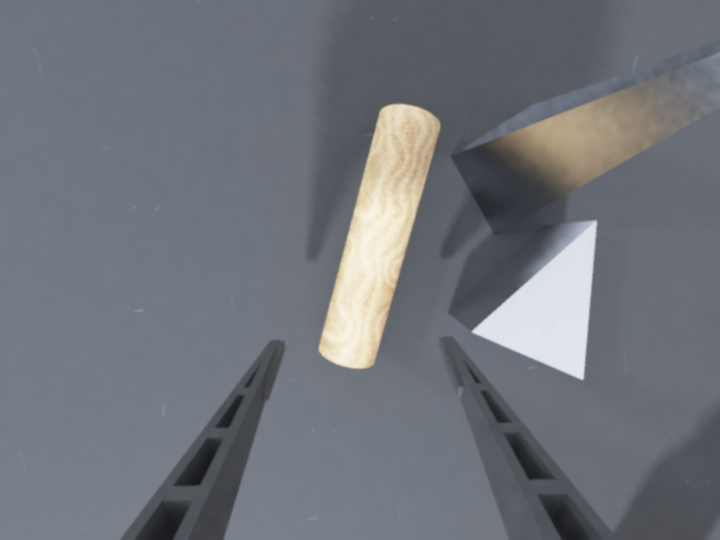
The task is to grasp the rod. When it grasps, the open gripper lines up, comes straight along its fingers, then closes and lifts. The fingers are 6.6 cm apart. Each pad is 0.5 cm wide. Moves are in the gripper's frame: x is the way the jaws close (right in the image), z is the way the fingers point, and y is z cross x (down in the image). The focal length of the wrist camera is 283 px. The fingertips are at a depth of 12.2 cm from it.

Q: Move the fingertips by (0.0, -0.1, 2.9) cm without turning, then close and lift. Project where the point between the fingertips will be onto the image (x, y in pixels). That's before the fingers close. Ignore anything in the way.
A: (360, 304)

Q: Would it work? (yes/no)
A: yes
